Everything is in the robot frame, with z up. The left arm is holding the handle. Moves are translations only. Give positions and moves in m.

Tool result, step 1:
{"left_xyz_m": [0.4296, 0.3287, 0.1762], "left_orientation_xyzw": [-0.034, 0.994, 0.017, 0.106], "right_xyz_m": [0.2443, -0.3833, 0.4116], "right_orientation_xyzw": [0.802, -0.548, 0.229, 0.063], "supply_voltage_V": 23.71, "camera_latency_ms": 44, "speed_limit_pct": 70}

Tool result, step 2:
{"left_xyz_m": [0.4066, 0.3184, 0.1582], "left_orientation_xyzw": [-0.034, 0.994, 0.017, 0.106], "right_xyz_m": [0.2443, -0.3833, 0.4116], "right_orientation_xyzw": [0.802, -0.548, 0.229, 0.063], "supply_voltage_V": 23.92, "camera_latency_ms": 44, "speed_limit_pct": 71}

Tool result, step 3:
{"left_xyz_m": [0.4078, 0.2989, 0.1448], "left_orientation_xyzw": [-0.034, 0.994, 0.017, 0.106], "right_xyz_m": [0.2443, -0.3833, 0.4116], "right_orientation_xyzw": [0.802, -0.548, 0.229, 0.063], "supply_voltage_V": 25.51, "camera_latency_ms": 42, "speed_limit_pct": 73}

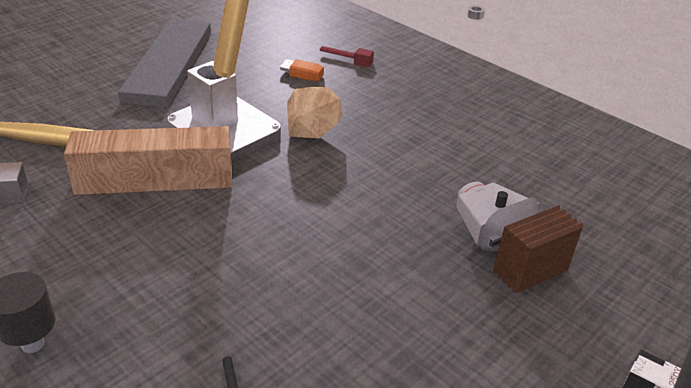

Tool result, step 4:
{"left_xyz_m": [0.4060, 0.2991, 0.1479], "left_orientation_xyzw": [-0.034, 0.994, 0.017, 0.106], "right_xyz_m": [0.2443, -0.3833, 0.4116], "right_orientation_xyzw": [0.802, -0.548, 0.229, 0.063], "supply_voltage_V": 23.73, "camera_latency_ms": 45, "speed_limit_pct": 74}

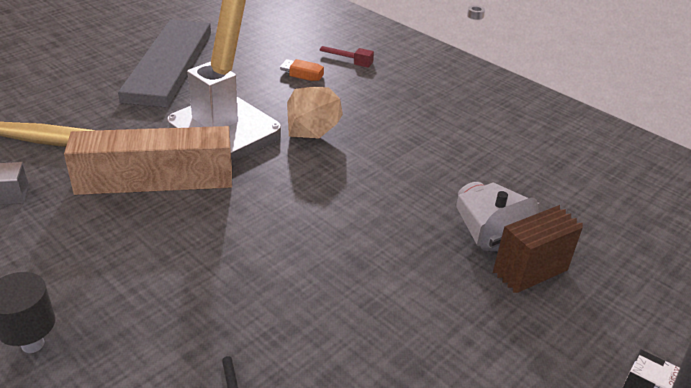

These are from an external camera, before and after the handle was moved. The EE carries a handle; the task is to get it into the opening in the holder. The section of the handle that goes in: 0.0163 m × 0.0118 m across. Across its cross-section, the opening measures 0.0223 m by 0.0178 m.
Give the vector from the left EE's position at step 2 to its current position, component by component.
[-0.0006, -0.0193, -0.0103]
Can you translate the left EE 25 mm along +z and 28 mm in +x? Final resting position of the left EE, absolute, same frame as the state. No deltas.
[0.4340, 0.2991, 0.1729]
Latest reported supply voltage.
23.73 V
